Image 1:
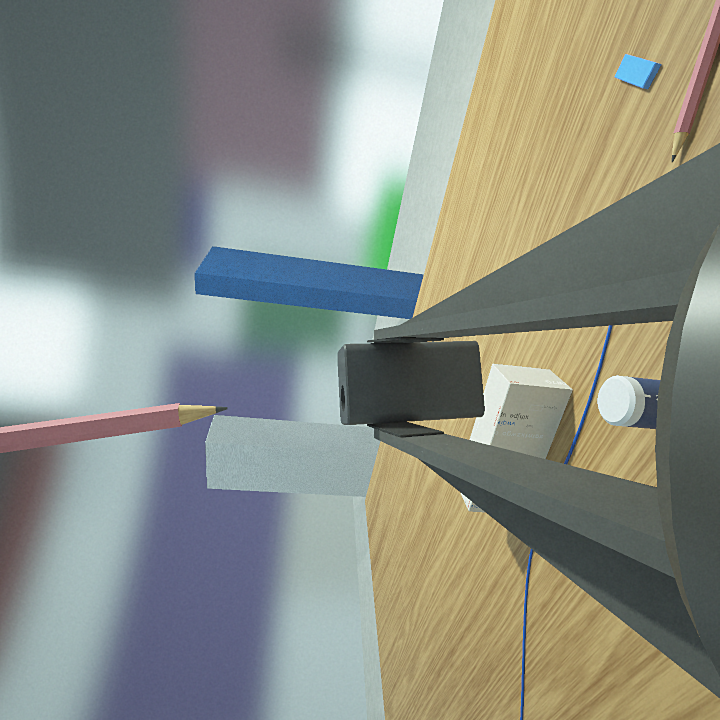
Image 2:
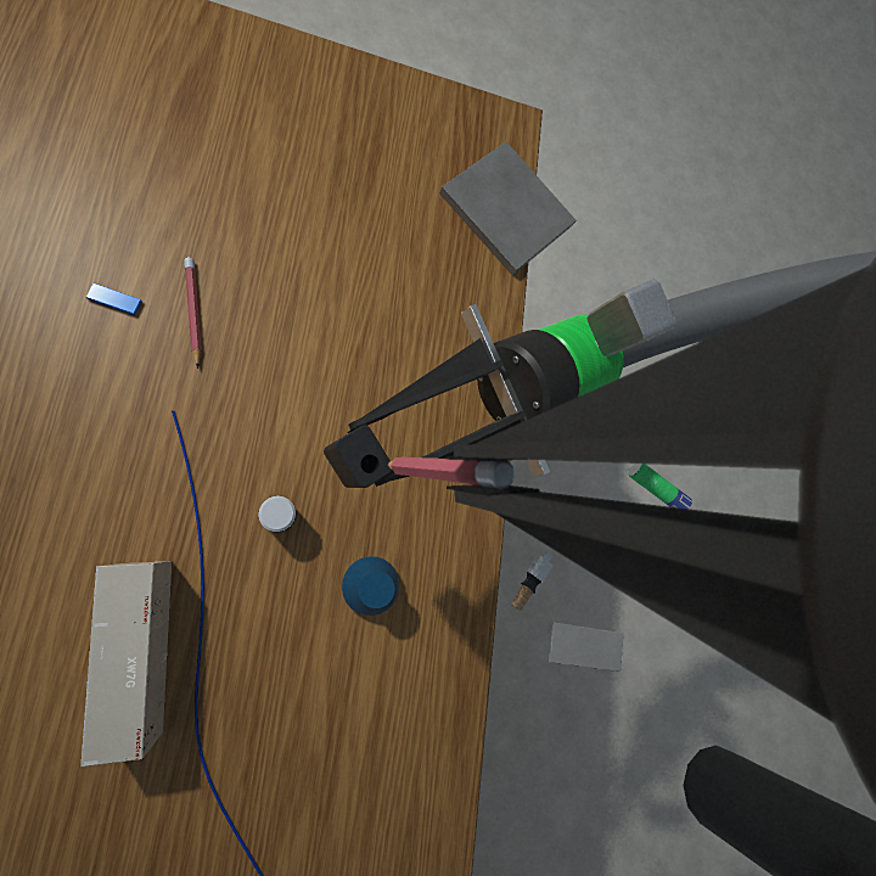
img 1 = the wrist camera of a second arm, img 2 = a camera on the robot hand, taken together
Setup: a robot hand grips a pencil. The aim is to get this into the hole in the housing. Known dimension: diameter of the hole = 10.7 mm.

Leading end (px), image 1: x=227, y=408
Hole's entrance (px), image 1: x=342, y=398
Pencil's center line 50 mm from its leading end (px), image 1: x=80, y=428
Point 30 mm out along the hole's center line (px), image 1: x=265, y=402
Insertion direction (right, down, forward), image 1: [0.98, -0.03, 0.18]
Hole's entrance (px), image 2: x=370, y=464
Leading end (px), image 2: x=388, y=464
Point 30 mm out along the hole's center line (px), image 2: x=382, y=461
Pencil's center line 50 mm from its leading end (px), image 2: x=427, y=467
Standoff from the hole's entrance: 44 mm
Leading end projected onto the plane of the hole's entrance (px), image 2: x=369, y=467
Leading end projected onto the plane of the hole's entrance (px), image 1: x=342, y=402

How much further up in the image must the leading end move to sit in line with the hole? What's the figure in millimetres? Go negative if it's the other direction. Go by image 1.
2

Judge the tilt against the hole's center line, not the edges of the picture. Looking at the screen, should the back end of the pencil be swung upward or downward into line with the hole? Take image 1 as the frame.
upward

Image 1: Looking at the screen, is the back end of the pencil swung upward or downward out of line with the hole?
downward

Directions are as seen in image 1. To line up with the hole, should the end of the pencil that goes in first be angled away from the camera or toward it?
toward

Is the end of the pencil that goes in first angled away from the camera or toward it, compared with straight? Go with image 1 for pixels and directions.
away
